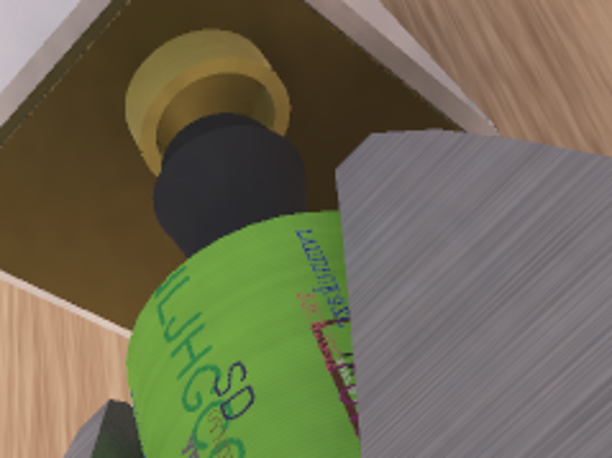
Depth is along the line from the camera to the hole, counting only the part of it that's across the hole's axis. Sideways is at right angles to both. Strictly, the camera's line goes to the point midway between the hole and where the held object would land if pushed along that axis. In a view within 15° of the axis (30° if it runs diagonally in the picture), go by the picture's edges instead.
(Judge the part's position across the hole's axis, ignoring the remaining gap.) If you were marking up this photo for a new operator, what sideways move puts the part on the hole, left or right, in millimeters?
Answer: Right, 2 mm
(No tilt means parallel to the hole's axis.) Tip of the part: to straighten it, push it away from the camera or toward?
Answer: Toward
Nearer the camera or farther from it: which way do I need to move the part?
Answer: Farther from it.
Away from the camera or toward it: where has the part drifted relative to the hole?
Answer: Toward it
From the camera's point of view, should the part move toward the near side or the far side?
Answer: Toward the far side.
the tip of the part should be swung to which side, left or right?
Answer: left
